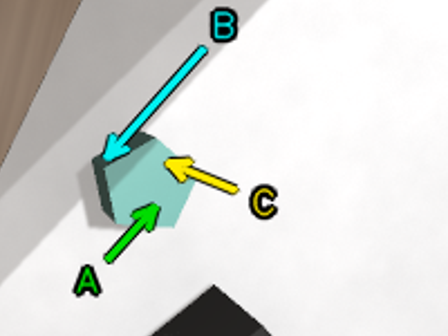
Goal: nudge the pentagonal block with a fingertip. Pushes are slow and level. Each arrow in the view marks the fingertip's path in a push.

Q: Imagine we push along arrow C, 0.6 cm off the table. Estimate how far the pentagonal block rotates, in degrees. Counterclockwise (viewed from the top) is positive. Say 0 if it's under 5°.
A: 25
